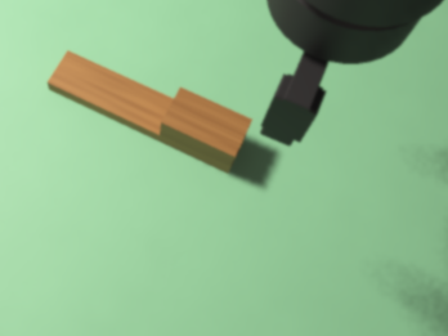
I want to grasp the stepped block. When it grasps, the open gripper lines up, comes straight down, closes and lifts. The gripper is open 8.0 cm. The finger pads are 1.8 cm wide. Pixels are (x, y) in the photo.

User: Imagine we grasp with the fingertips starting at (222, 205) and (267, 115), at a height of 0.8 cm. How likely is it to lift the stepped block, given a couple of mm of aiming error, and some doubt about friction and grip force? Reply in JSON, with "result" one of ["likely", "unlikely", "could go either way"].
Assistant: {"result": "could go either way"}
